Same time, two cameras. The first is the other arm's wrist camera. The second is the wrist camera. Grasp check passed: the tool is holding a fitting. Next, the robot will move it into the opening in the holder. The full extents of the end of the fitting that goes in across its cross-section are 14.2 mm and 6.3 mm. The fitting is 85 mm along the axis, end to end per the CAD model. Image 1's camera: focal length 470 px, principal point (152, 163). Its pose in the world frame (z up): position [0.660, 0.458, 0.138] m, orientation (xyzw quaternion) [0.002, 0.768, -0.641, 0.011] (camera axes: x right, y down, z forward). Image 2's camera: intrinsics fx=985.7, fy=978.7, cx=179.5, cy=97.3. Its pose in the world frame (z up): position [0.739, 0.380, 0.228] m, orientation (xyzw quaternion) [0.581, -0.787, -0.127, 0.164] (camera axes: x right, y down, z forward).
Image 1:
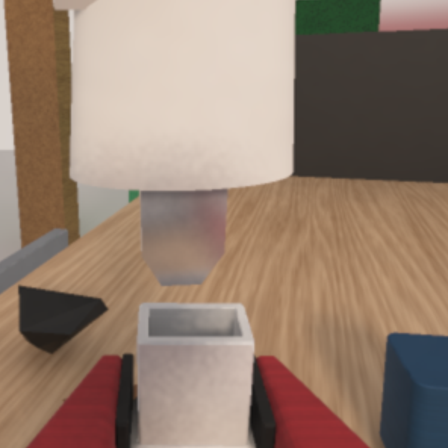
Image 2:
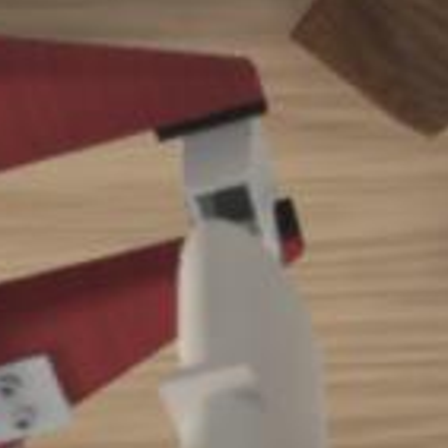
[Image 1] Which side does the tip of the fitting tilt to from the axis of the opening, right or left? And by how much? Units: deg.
0.2° left
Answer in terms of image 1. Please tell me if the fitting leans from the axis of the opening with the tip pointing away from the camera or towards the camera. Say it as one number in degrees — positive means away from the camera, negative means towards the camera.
2.7
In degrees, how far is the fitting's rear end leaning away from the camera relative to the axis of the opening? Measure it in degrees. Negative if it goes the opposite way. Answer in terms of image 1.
-2.7
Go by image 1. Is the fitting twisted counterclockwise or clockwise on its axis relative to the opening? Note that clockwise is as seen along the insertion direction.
counterclockwise
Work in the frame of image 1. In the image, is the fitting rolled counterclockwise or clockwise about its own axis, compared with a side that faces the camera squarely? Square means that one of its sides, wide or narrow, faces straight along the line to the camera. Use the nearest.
counterclockwise
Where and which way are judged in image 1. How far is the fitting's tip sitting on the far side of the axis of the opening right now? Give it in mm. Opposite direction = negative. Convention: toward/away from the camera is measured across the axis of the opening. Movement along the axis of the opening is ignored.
2.6
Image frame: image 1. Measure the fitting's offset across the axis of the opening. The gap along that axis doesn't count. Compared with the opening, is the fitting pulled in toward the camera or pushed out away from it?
Pushed out
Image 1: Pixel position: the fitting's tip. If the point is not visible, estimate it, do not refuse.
(180, 280)
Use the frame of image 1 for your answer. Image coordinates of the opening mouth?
(193, 321)
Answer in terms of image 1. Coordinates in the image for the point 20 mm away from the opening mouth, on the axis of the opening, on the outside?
(196, 218)
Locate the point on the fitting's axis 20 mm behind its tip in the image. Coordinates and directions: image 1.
(182, 177)
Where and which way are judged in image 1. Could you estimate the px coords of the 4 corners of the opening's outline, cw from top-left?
(148, 307), (234, 307), (242, 335), (148, 335)
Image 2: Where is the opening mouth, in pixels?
(233, 232)
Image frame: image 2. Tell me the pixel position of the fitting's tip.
(249, 240)
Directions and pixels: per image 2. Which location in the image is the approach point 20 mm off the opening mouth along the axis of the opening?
(241, 312)
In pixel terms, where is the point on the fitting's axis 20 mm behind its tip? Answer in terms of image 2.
(253, 326)
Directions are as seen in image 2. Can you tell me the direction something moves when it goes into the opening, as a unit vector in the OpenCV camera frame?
[0.00, -0.44, 0.90]
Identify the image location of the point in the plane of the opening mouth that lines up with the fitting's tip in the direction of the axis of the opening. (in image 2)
(246, 216)
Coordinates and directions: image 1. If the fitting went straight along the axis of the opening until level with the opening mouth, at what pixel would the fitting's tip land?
(179, 311)
